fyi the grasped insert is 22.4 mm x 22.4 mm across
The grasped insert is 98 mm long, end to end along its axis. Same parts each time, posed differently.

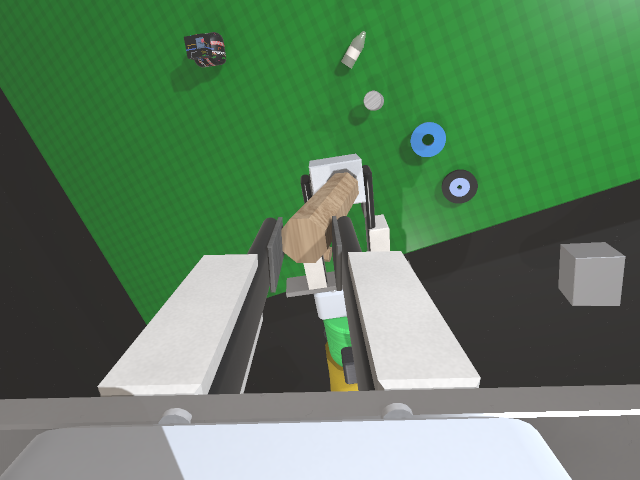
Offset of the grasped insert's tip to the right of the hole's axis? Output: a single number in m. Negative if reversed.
0.0000

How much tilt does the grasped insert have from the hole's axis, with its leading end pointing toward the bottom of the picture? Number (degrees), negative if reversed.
-3

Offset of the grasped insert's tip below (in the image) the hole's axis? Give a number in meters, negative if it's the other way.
0.0000

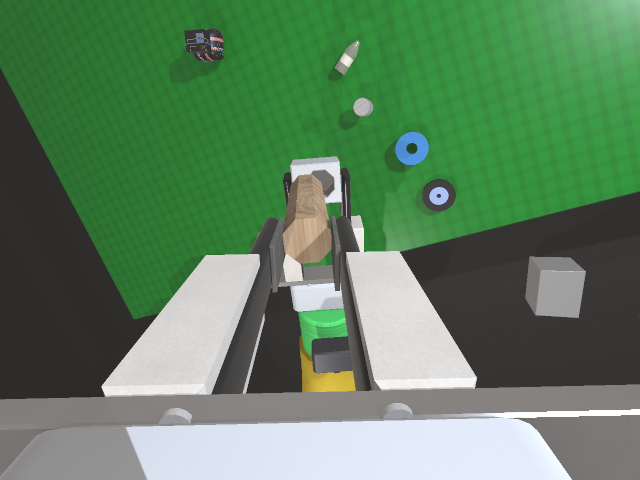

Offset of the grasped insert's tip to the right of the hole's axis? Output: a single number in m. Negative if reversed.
-0.0102

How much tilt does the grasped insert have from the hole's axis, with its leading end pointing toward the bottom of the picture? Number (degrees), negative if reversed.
-2

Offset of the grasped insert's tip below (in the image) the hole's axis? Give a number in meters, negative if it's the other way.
-0.0014

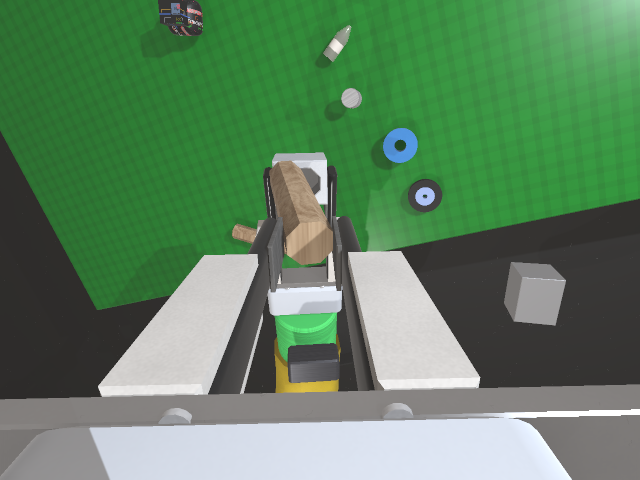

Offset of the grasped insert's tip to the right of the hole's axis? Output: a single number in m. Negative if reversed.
-0.0135

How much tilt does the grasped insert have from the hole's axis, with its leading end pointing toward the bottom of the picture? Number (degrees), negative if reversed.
-7

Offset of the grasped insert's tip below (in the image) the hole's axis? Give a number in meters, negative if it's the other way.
-0.0067

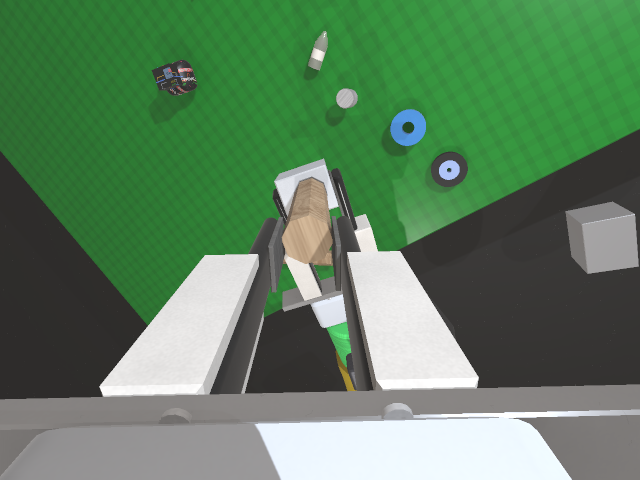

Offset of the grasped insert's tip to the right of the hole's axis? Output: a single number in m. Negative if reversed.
0.0000

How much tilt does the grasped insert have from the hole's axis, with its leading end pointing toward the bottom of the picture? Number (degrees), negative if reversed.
0

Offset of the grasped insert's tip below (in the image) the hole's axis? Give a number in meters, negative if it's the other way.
0.0000

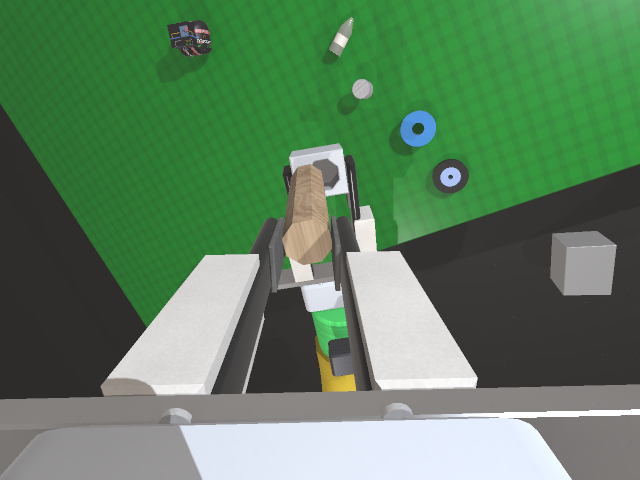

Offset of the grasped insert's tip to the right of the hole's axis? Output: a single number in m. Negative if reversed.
-0.0117

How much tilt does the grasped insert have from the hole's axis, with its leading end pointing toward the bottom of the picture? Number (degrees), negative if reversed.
-6

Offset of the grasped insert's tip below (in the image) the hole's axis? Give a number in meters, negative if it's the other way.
+0.0020

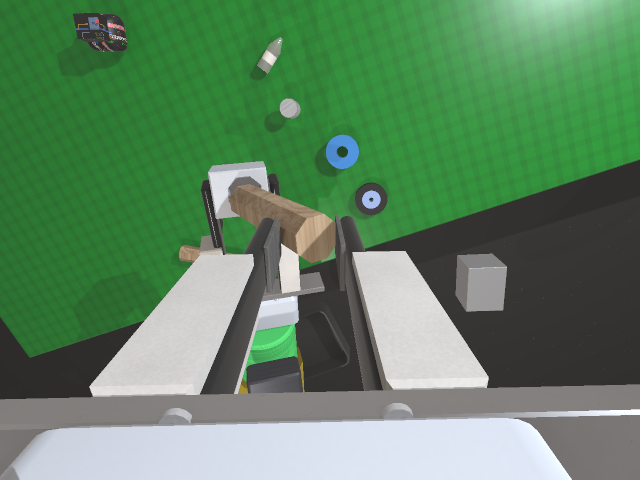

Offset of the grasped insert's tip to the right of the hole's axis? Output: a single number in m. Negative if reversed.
+0.0003

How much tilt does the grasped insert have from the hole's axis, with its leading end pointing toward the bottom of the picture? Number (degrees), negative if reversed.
+1

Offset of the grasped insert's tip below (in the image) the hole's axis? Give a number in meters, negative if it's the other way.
+0.0043

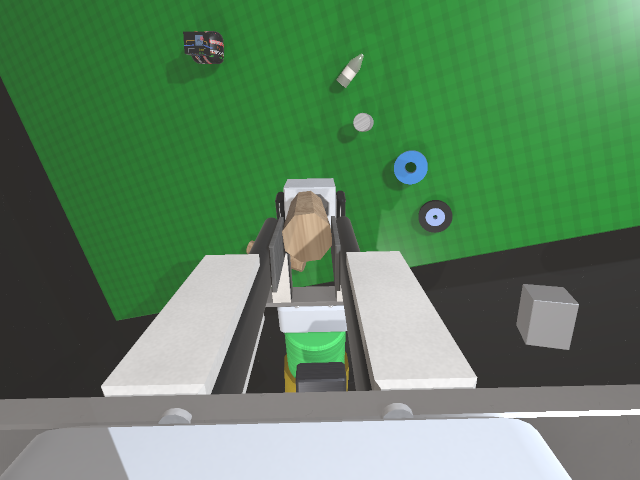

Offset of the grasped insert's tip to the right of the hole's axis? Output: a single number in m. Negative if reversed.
-0.0054

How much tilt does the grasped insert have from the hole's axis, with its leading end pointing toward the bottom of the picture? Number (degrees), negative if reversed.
+6

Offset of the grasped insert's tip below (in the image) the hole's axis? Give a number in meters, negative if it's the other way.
-0.0045

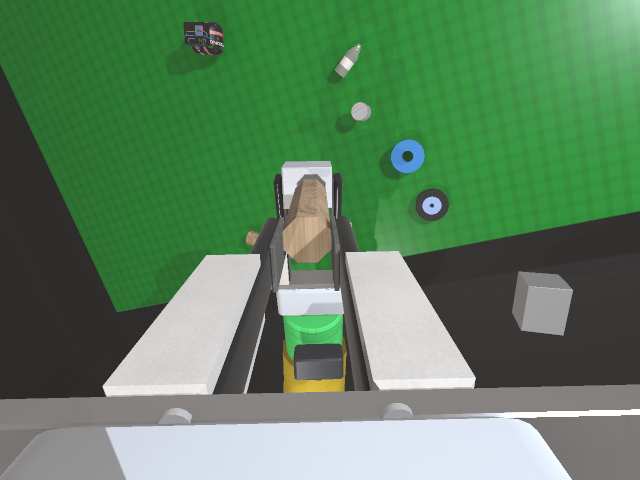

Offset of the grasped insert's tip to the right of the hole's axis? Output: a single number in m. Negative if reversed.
0.0000

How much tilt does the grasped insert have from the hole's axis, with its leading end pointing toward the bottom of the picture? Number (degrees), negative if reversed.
0

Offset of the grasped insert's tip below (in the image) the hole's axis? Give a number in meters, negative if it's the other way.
0.0000
